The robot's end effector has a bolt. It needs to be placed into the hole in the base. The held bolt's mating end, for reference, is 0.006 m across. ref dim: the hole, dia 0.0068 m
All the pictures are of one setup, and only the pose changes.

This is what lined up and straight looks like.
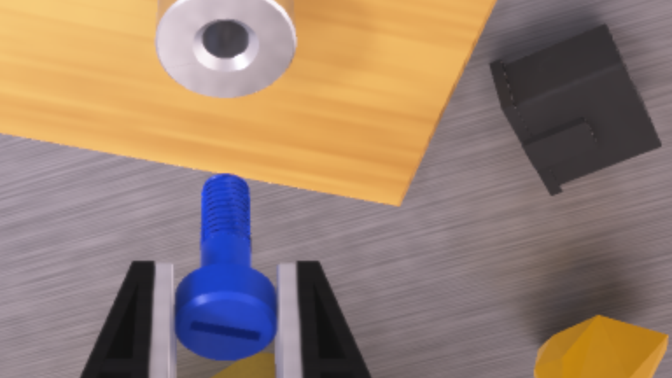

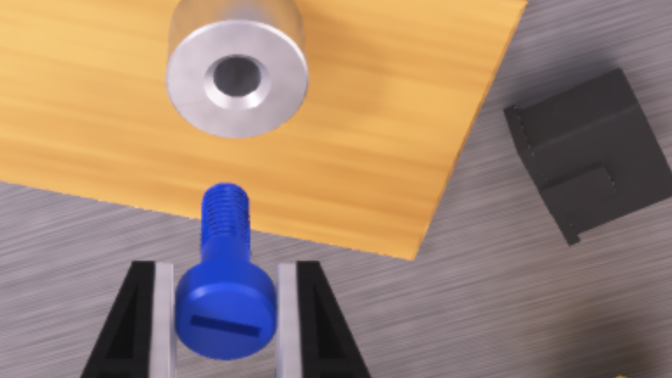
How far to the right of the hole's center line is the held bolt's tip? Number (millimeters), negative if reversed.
-1.7

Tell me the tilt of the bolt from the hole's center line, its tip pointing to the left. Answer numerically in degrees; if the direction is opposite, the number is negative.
0

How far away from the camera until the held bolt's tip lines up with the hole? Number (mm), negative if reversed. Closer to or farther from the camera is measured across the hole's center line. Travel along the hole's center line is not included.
-1.4

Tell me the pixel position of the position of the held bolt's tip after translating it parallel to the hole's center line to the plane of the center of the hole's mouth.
[225, 90]

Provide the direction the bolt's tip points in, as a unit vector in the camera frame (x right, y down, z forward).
[0.00, -0.51, 0.86]

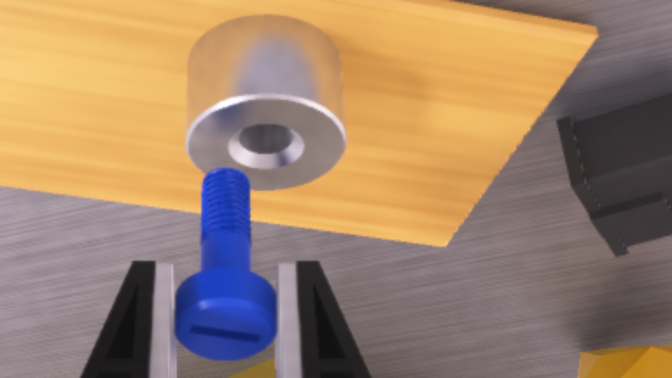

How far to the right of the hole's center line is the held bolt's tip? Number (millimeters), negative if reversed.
-5.0

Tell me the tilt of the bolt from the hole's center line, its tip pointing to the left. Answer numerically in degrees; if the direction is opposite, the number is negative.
0

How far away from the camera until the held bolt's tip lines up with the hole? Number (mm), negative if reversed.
-0.8

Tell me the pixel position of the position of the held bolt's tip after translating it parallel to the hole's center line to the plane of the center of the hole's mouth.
[225, 151]

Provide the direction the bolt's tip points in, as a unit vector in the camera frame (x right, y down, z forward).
[0.00, -0.66, 0.75]

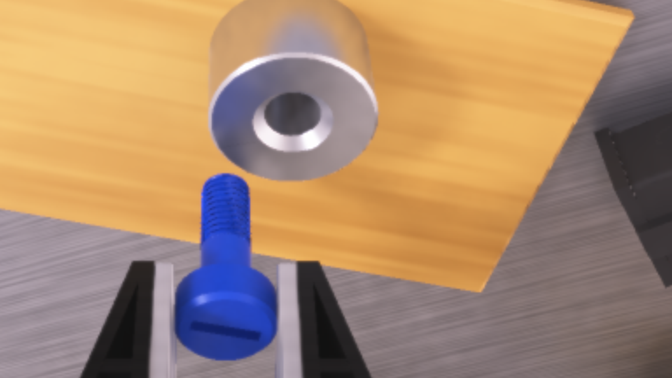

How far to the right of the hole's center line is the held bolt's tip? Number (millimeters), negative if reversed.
-8.4

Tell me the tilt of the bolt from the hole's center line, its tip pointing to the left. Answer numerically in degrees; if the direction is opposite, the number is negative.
0

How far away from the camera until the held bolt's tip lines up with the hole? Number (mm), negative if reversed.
-10.5

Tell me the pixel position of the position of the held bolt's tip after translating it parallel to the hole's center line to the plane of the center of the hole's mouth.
[225, 188]

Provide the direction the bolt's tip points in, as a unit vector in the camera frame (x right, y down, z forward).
[0.00, -0.60, 0.80]
